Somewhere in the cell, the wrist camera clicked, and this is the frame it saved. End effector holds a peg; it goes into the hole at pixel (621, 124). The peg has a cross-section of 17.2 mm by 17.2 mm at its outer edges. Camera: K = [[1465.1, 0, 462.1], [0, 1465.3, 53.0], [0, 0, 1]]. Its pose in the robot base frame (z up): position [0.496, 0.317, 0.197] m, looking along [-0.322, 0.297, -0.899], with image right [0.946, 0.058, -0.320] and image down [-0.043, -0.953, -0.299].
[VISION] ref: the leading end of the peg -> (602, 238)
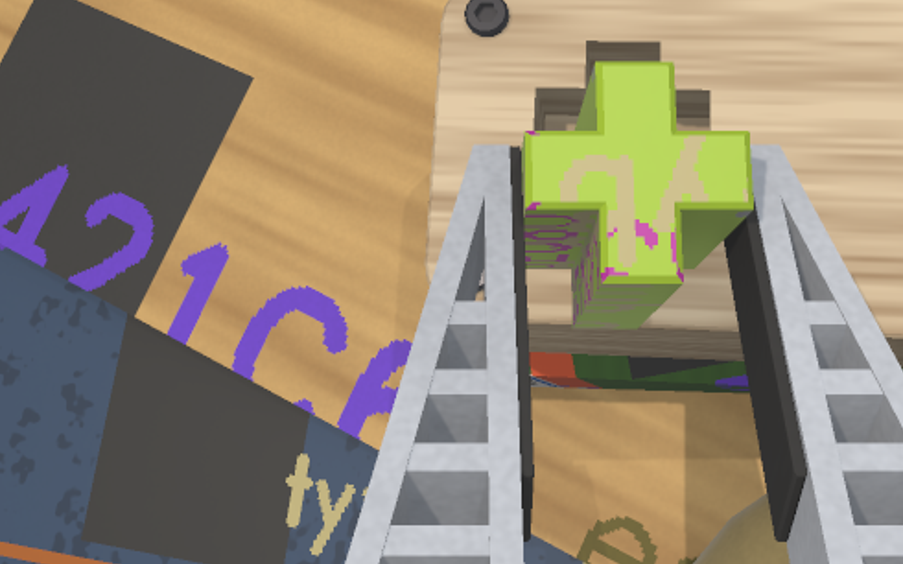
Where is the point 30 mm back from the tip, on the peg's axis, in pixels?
(637, 171)

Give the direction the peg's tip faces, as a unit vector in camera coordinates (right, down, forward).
[0.00, 0.29, 0.96]

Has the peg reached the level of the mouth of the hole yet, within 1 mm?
No

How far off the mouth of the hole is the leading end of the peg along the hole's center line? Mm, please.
18.1 mm

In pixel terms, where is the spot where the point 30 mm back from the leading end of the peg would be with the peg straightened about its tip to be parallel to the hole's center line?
(580, 166)

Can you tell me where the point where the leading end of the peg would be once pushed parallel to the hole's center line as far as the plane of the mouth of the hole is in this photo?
(611, 269)

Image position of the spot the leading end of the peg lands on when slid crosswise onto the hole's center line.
(613, 78)

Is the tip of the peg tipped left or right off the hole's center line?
Left

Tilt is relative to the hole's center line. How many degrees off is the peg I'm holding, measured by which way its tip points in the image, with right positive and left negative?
-8°

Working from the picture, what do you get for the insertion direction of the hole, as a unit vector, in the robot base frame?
[-0.18, 0.00, -0.98]

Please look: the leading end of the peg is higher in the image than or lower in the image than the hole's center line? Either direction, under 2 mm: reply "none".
Lower

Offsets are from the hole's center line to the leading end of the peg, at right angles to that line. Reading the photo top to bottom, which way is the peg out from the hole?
Toward the bottom

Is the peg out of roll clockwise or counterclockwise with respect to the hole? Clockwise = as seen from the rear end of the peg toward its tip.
Counterclockwise

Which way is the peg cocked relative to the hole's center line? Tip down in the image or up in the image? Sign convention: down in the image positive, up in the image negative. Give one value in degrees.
-1

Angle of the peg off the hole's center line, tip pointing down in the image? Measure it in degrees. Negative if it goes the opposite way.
-1

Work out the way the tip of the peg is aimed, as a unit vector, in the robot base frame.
[-0.32, 0.01, -0.95]

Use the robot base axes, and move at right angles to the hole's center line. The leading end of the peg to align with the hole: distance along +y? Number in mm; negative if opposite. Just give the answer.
16.1
